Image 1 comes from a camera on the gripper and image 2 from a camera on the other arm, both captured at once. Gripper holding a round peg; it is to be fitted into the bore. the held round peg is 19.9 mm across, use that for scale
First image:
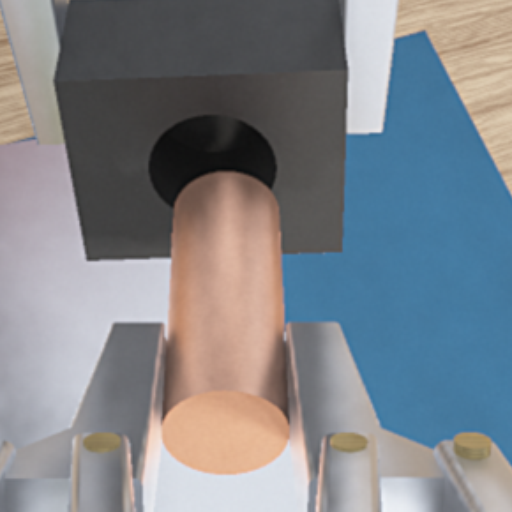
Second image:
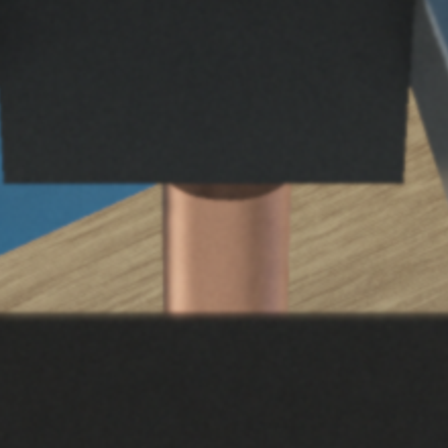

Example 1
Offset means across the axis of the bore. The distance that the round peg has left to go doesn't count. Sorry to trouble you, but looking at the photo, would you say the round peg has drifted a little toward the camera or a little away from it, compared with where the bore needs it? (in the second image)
away
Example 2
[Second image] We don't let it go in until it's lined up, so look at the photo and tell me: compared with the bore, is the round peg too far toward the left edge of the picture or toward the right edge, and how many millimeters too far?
Toward the right edge, 2.5 mm
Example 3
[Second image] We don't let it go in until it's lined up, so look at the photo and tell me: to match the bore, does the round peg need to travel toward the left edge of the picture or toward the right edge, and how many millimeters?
Toward the left edge, 2.5 mm
